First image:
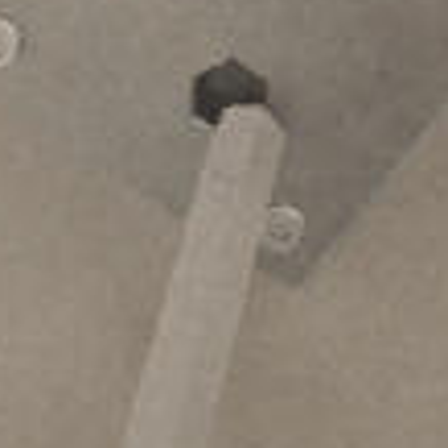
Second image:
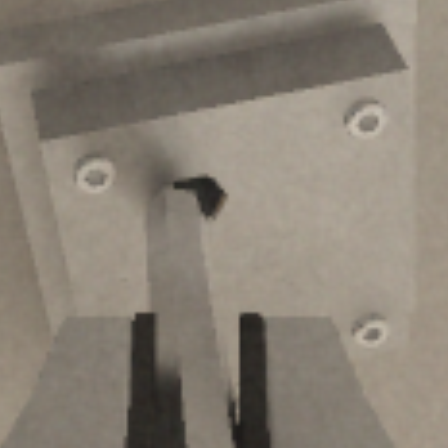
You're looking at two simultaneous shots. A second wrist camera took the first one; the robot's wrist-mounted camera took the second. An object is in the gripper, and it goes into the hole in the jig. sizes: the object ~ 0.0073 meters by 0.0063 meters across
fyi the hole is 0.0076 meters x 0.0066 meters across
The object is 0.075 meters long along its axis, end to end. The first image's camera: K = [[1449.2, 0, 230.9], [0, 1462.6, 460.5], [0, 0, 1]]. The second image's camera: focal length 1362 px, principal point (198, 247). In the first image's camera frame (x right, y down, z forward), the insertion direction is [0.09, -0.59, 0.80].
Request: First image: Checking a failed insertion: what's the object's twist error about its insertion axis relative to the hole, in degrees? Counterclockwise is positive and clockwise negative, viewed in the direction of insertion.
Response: -19°
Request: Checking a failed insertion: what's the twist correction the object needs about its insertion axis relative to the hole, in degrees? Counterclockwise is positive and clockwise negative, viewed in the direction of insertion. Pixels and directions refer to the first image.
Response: 19°
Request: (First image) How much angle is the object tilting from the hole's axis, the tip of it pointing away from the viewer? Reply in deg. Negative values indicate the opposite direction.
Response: -22
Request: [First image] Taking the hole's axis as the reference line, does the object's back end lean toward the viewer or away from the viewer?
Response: away
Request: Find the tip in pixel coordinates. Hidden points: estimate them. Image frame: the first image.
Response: (250, 128)
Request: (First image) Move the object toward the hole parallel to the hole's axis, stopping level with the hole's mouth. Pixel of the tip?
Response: (251, 121)
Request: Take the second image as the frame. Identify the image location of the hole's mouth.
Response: (195, 201)
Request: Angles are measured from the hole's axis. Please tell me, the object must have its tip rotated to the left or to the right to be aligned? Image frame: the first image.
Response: To the left.
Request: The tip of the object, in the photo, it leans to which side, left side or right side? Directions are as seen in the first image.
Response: right
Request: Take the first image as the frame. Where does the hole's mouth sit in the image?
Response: (229, 101)
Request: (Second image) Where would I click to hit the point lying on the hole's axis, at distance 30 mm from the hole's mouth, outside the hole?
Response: (249, 374)
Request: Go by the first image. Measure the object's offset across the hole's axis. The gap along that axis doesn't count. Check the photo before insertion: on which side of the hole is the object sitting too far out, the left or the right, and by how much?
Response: The right, 2 mm
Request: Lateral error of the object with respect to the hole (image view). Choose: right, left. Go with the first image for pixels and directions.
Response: Right
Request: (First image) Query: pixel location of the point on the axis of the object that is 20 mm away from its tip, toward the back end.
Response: (207, 288)
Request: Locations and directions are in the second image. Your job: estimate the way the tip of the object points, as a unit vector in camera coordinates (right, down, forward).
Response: [-0.05, -0.34, 0.94]
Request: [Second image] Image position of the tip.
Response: (174, 212)
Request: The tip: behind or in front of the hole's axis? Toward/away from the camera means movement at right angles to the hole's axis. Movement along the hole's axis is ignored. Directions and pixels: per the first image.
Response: behind
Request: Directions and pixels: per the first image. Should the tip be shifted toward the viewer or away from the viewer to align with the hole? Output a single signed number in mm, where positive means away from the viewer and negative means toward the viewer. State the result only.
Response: -1
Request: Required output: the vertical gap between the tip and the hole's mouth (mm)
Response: 2
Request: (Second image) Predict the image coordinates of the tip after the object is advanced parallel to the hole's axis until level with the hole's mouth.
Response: (171, 203)
